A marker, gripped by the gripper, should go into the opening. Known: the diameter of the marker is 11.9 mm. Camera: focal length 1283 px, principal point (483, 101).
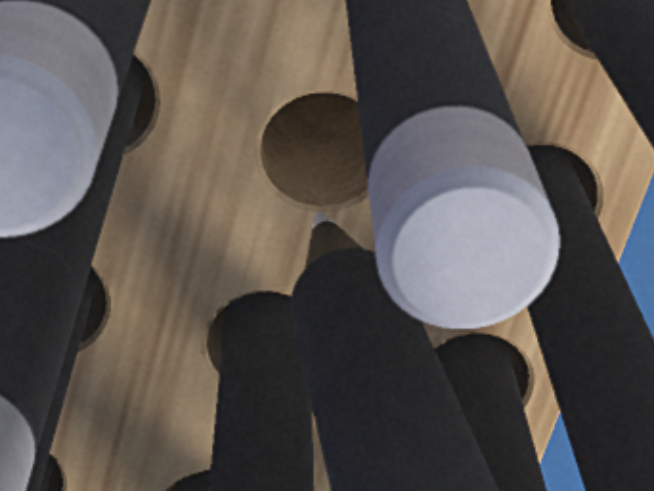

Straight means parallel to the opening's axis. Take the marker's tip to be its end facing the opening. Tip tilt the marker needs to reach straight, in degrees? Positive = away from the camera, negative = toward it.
-7.4°
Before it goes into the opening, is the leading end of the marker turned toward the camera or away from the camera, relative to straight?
away
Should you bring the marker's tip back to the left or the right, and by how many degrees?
The right, 5.7°
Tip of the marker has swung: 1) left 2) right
1
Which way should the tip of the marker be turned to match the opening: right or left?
Right
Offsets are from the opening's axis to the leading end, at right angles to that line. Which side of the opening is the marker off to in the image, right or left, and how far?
Left, 0.8 mm
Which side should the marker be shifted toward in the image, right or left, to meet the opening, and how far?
Right, 0.8 mm
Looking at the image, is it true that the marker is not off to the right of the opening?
Yes
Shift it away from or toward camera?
Toward
